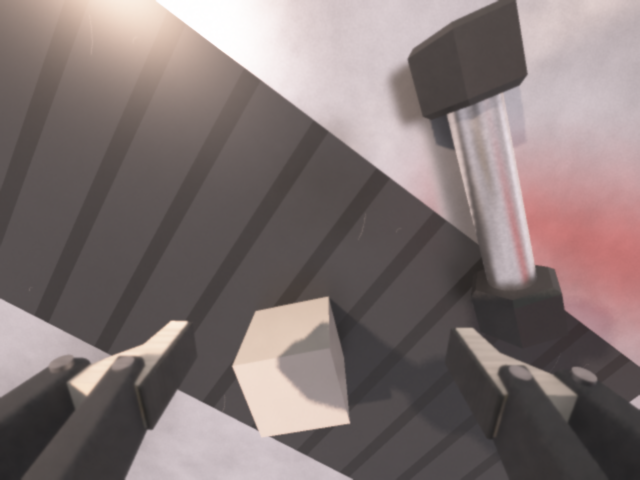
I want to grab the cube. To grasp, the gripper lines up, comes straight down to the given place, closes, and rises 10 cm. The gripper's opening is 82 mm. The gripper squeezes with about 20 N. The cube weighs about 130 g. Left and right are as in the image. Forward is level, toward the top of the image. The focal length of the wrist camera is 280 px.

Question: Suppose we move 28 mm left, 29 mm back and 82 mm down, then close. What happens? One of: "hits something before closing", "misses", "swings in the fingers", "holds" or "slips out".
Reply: slips out

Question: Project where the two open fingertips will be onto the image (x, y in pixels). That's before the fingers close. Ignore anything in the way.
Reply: (213, 294) and (342, 297)

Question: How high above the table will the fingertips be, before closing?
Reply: 12 mm

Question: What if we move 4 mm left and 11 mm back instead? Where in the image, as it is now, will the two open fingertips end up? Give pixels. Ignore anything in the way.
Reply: (186, 366) and (429, 372)
